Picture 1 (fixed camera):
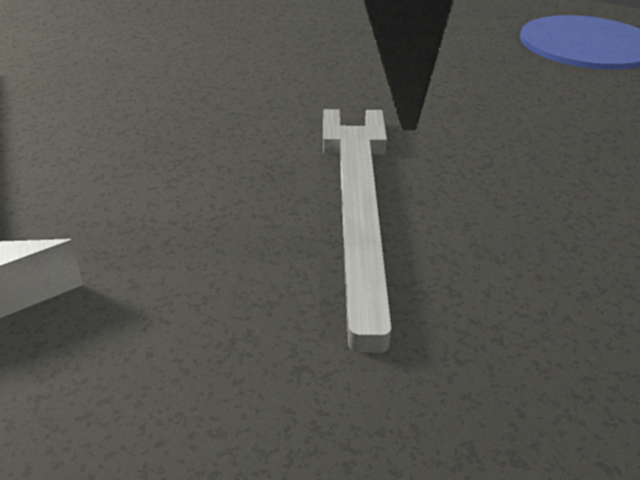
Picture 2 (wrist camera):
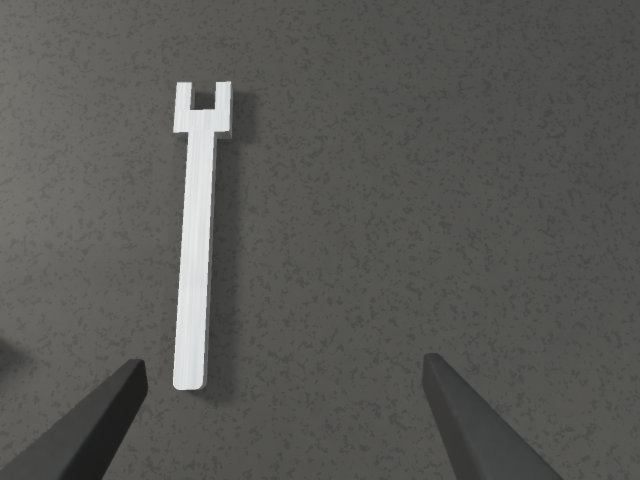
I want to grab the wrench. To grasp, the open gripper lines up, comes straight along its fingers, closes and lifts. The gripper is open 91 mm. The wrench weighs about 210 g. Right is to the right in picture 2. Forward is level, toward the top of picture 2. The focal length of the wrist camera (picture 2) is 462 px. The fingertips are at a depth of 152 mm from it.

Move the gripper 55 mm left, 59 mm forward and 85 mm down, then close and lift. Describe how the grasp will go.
It's held firmly, and lifts cleanly.

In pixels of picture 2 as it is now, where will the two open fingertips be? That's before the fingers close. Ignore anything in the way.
(112, 265) and (280, 262)

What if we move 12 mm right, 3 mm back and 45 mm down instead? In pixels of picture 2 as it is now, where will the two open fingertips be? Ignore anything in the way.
(212, 384) and (428, 380)

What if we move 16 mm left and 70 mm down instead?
(165, 377) and (357, 374)

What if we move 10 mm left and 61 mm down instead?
(171, 377) and (371, 373)

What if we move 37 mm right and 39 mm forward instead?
(264, 259) and (519, 255)

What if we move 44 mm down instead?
(183, 376) and (399, 372)

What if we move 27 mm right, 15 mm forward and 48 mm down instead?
(251, 342) and (458, 338)

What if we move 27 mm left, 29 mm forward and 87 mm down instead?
(158, 321) and (331, 318)
